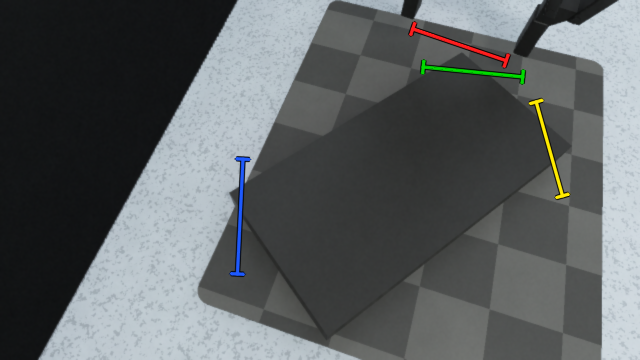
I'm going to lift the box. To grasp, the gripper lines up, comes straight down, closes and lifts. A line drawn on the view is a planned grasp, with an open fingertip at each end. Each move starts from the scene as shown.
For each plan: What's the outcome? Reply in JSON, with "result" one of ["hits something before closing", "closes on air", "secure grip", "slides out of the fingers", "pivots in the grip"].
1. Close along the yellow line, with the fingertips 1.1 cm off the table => {"result": "slides out of the fingers"}
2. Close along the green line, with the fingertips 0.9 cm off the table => {"result": "slides out of the fingers"}
